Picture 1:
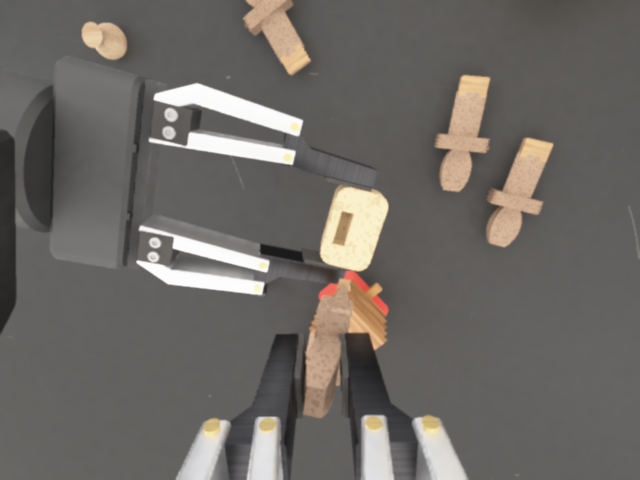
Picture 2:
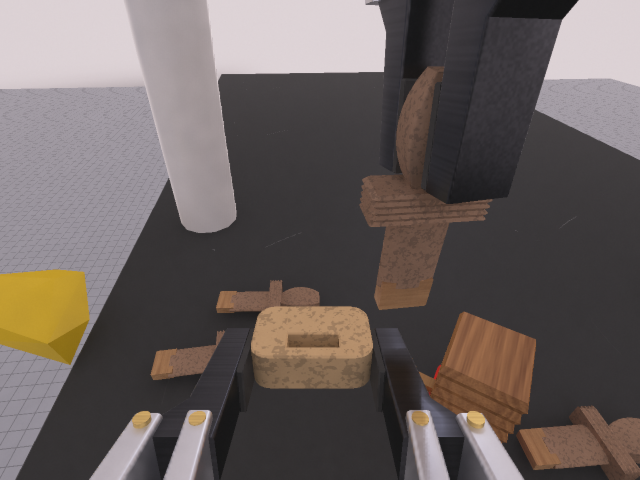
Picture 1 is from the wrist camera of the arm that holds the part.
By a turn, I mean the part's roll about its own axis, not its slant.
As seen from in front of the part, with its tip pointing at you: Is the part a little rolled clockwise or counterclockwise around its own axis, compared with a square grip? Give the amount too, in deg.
counterclockwise, 8°
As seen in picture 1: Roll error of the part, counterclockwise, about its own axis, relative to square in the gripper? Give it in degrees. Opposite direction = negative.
-8
